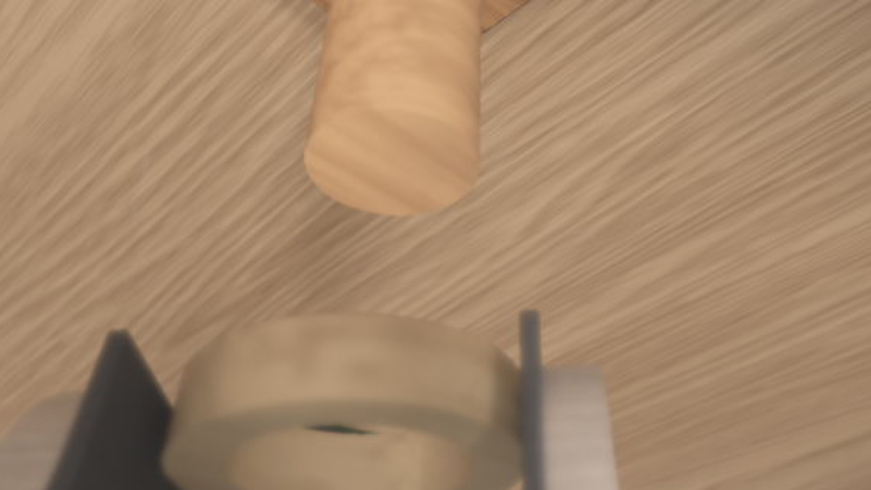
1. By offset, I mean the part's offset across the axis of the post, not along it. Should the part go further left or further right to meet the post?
right

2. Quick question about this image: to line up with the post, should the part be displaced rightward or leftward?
It should be displaced rightward.

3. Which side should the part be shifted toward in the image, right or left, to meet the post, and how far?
Right, 1.0 mm

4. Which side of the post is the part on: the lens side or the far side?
the lens side
